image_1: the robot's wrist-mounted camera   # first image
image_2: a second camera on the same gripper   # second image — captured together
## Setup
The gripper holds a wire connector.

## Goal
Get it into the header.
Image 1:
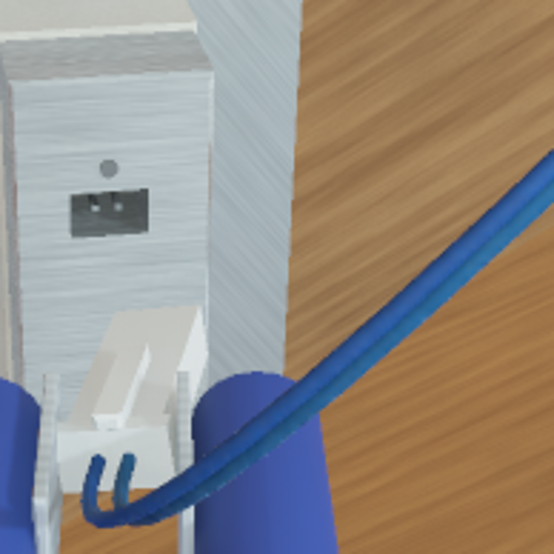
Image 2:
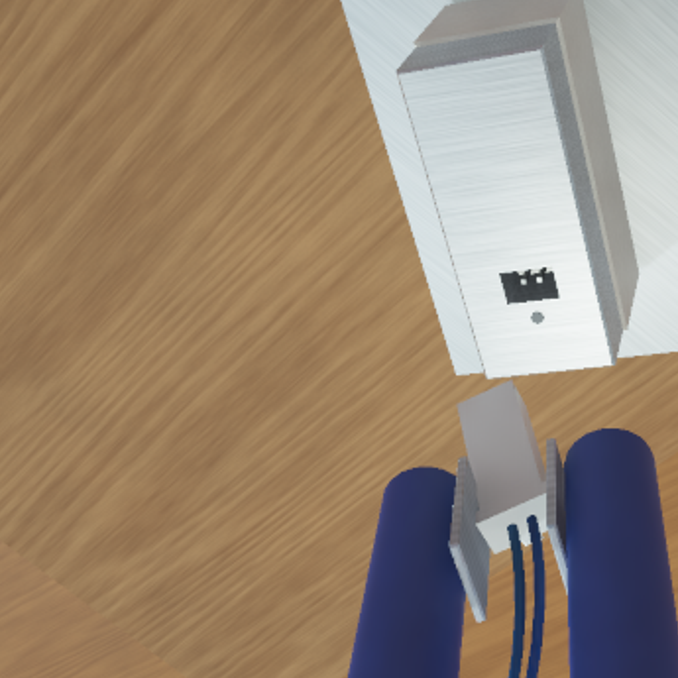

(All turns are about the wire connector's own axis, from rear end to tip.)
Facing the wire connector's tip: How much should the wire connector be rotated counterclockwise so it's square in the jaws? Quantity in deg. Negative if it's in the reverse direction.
8

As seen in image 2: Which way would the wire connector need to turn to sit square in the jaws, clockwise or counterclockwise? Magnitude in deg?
8 deg clockwise
